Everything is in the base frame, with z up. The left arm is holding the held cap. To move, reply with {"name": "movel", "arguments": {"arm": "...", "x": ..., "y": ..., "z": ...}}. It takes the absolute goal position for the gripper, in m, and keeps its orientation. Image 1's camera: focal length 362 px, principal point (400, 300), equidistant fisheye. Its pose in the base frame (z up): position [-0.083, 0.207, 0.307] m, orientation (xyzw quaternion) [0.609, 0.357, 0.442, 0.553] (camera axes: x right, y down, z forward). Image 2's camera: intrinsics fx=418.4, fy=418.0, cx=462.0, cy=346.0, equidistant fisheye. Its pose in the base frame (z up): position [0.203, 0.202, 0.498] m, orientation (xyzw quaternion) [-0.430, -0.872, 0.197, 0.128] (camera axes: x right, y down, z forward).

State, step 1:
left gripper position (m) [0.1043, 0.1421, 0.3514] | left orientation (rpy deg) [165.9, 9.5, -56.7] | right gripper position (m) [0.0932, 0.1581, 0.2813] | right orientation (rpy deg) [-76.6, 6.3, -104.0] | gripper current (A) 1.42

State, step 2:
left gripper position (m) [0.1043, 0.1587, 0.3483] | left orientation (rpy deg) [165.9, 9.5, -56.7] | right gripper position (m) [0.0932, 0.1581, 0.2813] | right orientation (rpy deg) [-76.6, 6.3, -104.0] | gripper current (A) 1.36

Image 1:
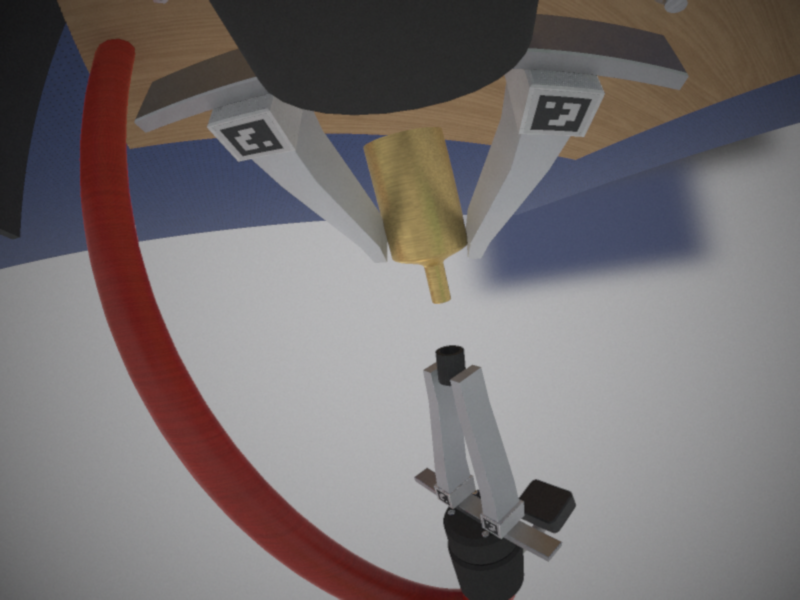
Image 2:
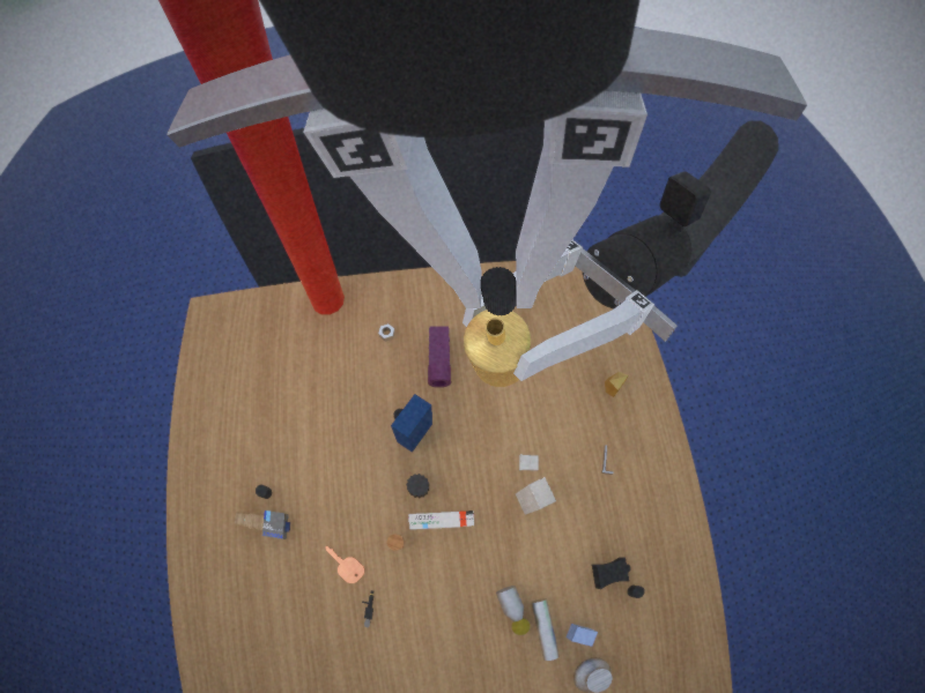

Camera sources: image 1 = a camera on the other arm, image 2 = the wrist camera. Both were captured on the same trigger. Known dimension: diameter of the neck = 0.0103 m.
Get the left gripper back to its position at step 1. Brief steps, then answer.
Now at [0.1043, 0.1587, 0.3483]
Move by [0.0000, -0.0166, 0.0031]
x: 0.1043 + 0.0000 = 0.1043
y: 0.1587 - 0.0166 = 0.1421
z: 0.3483 + 0.0031 = 0.3514
So: {"name": "movel", "arguments": {"arm": "left", "x": 0.1043, "y": 0.1421, "z": 0.3514}}
